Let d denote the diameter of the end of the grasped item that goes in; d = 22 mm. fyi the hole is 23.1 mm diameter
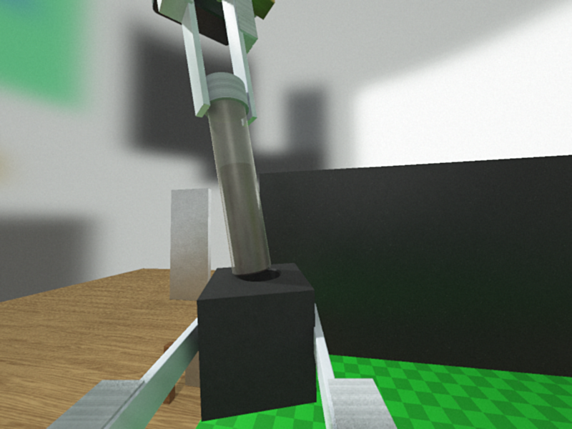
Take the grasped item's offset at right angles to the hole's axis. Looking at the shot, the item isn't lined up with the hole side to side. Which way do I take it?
Right
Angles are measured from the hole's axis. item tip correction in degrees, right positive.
-8
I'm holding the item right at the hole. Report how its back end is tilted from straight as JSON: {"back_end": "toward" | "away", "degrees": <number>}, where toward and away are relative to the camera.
{"back_end": "away", "degrees": 6}
